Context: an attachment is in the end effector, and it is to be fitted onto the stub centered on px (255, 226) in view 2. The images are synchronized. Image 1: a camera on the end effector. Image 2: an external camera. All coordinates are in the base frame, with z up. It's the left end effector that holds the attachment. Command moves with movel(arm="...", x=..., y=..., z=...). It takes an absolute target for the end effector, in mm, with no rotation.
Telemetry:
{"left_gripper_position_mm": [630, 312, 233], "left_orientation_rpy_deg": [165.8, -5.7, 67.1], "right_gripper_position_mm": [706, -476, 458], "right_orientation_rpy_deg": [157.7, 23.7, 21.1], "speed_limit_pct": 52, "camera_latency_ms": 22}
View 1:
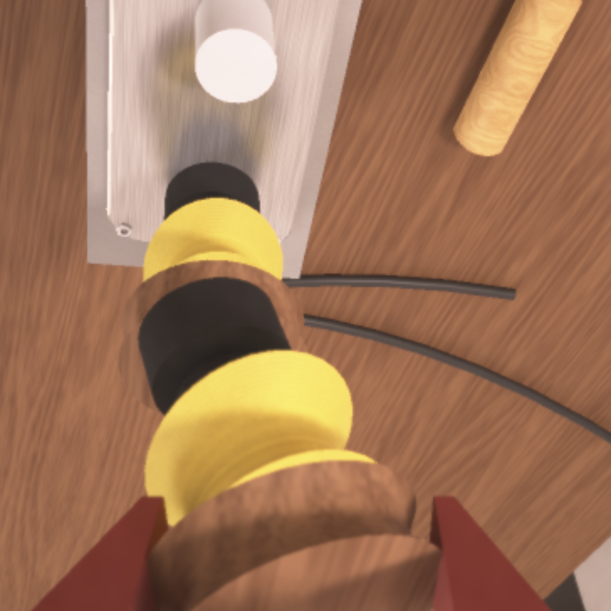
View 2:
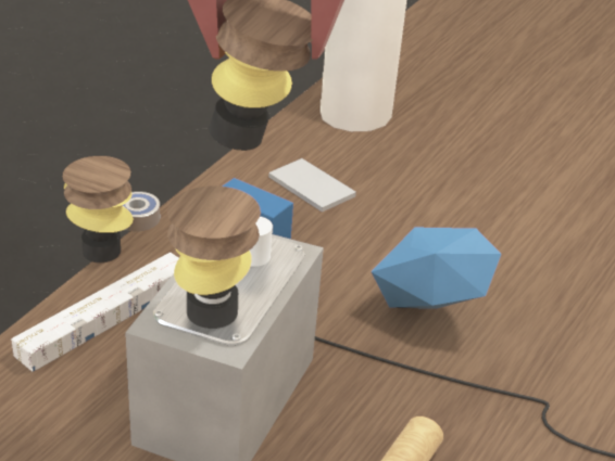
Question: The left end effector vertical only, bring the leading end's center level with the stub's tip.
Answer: movel(arm="left", x=630, y=312, z=163)
